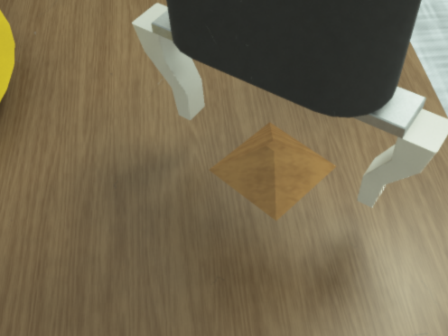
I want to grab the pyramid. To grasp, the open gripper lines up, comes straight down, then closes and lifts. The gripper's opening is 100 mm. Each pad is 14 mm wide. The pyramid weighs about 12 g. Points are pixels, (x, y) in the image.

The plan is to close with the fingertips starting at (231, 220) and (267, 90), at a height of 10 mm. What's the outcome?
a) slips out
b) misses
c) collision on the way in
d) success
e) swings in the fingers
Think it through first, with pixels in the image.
Way in: clear.
The fingers overlap it by 7 mm from their tips.
They meet a corner or a slope.
That's too steep for friction to hold.
Answer: a
